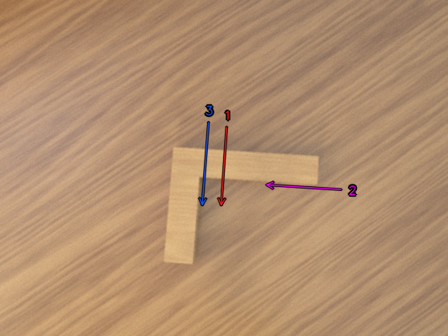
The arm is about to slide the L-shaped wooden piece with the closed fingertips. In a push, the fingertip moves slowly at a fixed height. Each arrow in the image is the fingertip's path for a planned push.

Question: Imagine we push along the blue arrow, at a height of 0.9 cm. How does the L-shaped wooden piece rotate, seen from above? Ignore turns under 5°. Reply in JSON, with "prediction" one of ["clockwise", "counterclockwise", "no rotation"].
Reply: {"prediction": "counterclockwise"}
